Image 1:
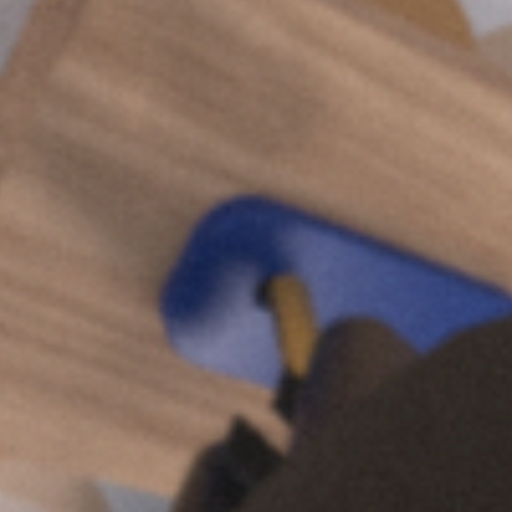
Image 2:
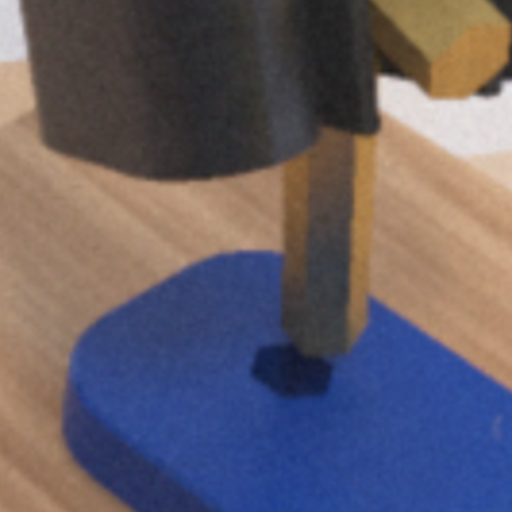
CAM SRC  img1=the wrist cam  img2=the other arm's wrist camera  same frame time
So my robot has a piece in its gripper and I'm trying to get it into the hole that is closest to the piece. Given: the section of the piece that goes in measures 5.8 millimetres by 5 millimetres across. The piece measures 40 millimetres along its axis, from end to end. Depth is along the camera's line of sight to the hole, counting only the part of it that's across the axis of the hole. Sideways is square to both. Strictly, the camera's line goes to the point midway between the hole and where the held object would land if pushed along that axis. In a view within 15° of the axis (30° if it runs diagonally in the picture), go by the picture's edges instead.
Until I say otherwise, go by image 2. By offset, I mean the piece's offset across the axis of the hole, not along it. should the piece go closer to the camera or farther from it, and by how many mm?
closer to the camera, 2.1 mm

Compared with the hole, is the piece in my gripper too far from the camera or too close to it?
It's too far from the camera.

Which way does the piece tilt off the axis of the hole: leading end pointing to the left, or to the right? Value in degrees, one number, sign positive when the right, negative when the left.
8

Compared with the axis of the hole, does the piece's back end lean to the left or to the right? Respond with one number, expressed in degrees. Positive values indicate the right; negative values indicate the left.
-8

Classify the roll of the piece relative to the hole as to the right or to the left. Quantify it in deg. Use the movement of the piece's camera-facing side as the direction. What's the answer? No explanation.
15° left

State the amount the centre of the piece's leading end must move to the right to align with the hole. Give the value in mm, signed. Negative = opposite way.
-1.4

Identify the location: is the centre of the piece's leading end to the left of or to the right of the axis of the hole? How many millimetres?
1.4 mm right

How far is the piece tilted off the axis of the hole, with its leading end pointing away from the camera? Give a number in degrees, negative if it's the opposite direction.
13

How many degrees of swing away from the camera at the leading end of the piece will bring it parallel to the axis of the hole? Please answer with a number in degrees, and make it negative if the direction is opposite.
-13
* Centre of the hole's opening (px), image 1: (272, 293)
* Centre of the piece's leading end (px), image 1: (287, 287)
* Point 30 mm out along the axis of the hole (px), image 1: (344, 423)
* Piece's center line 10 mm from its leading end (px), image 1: (299, 340)
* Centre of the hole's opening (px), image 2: (291, 370)
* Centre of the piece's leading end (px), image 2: (323, 329)
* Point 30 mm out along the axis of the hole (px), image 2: (383, 5)
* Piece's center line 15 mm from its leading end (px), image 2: (328, 184)
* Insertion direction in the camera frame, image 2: [-0.06, 0.70, 0.71]
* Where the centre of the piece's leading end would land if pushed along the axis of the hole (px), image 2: (317, 355)
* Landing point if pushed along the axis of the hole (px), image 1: (281, 278)

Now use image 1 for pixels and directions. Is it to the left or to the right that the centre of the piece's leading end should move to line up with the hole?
Left

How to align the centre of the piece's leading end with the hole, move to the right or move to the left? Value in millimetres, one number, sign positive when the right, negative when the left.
-2.1
